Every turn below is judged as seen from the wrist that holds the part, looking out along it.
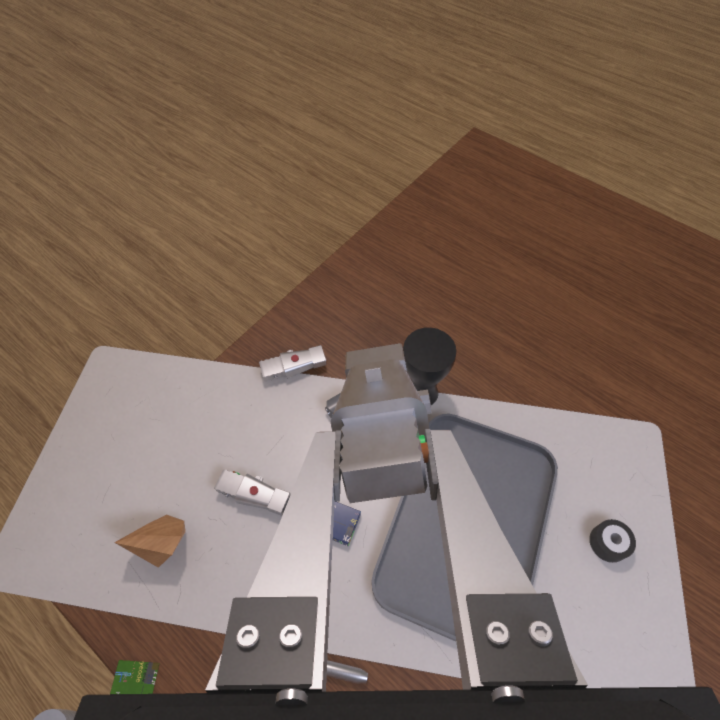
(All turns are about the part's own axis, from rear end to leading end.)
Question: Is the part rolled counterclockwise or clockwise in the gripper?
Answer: Counterclockwise
